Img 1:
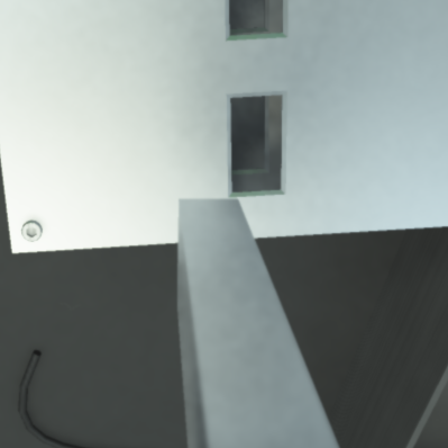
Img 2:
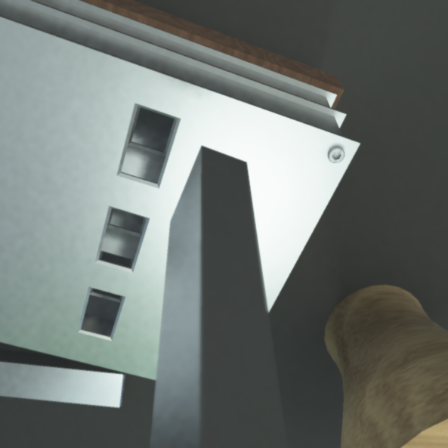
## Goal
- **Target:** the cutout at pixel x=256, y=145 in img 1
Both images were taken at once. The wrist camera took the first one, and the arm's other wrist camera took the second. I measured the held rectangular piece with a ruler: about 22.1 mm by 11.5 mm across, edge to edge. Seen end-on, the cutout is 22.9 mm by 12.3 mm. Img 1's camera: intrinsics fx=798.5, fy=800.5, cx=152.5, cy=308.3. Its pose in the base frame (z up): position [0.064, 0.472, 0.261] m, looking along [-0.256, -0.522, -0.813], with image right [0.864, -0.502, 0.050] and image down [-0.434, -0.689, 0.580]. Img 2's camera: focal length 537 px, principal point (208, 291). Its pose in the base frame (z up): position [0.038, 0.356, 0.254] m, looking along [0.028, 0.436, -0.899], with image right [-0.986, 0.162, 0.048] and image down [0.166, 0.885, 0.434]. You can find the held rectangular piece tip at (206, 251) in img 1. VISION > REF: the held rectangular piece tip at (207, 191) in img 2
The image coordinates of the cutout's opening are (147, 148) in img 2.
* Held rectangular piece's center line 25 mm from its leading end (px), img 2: (207, 250)
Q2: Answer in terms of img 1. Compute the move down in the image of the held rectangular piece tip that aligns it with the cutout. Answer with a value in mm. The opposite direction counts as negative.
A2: -13.5
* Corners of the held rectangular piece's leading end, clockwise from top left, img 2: (203, 147), (242, 162), (210, 230), (174, 218)
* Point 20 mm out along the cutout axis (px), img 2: (139, 177)
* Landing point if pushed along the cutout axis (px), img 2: (210, 128)
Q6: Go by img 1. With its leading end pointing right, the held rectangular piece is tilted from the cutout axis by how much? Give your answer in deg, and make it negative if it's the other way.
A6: 2
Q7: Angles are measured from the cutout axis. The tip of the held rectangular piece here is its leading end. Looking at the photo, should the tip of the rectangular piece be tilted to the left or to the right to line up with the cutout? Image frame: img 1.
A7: To the left.
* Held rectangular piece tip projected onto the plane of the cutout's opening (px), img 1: (189, 200)
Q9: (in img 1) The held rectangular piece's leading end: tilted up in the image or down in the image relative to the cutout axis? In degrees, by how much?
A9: 0°
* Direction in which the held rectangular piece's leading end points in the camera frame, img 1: [0.00, -0.37, 0.93]
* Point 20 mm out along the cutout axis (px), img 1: (271, 162)
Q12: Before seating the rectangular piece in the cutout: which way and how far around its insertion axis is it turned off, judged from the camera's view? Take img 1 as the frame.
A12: clockwise 3°
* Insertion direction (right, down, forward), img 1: [-0.04, -0.38, 0.93]
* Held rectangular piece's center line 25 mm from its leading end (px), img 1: (215, 296)
